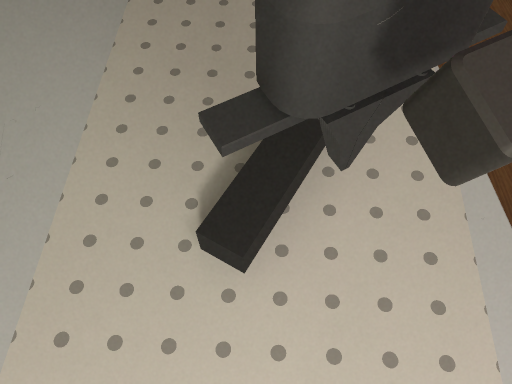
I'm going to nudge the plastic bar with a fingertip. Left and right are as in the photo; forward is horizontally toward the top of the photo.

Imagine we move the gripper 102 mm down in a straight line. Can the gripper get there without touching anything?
Yes.
